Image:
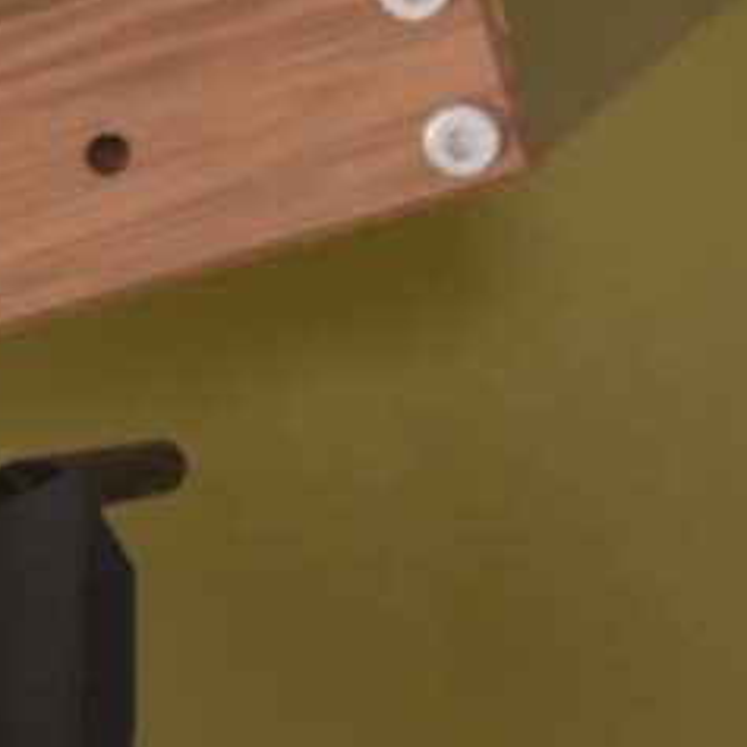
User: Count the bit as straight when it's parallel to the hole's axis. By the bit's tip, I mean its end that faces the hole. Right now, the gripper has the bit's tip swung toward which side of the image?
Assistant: Right

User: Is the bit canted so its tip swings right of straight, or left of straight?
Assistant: Right

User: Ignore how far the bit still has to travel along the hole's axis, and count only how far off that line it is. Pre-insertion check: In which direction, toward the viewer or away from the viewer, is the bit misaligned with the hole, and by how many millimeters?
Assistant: Away from the viewer, 5 mm

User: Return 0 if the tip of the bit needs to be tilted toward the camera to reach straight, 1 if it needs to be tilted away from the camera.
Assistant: 0

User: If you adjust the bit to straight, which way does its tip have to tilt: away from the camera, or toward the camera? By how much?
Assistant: Toward the camera, 30 degrees

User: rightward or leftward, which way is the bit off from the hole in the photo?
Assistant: rightward

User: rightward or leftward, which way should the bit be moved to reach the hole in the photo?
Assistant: leftward
